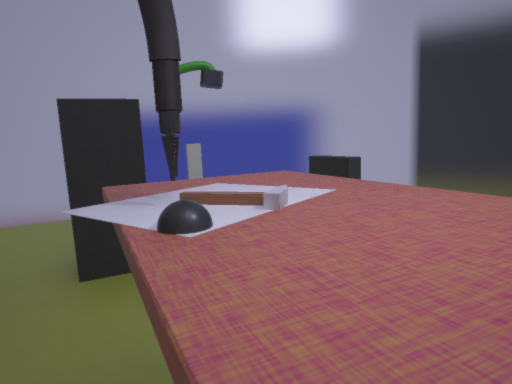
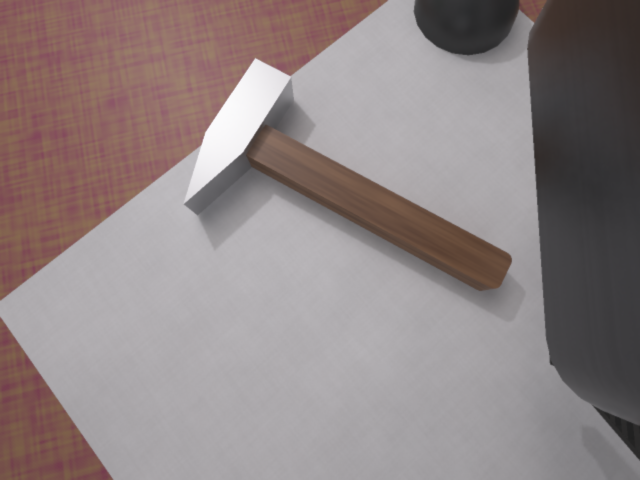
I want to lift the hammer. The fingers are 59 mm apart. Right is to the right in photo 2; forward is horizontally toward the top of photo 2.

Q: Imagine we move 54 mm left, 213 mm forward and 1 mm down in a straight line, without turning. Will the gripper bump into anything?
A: No.
